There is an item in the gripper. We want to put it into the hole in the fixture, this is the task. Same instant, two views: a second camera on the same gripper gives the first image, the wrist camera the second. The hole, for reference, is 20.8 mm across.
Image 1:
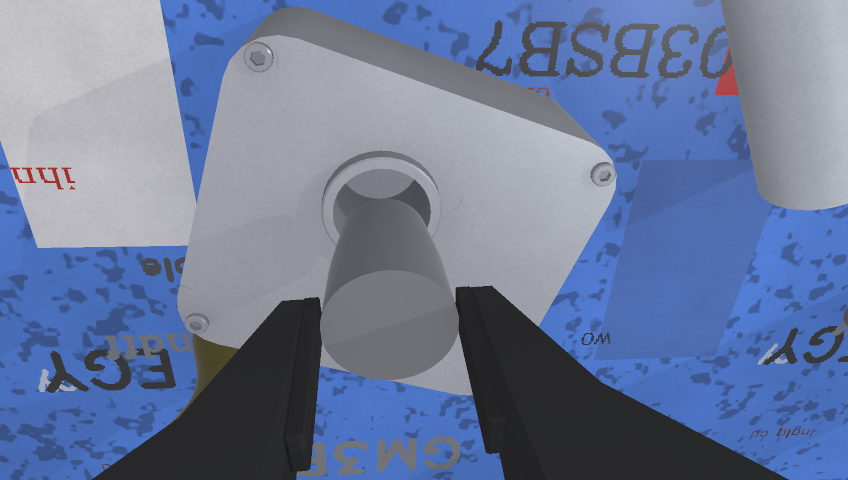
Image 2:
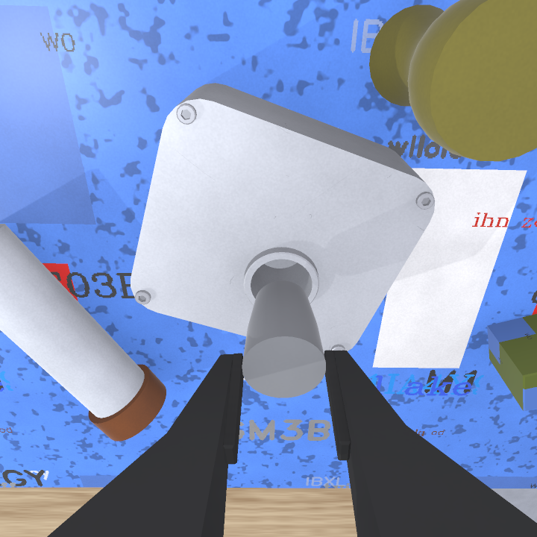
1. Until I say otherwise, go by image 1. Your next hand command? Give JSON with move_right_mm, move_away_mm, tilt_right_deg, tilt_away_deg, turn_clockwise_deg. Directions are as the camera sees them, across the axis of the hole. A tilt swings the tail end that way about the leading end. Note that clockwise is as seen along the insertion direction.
{"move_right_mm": -0.1, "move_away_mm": 0.0, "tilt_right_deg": 0, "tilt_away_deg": 0, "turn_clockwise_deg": 0}
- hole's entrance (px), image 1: (382, 214)
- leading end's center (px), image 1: (384, 236)
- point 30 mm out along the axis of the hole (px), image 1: (387, 297)
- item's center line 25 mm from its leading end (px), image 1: (389, 314)
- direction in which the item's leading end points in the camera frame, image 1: [-0.09, -0.50, 0.86]
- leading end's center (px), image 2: (281, 303)
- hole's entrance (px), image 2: (281, 285)
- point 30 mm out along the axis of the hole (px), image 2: (283, 346)
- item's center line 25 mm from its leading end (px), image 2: (283, 358)
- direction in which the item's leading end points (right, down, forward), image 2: [-0.01, -0.51, 0.86]
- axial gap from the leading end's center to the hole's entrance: 9.8 mm
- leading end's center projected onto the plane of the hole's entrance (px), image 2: (281, 286)
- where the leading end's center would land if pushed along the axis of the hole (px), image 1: (382, 213)
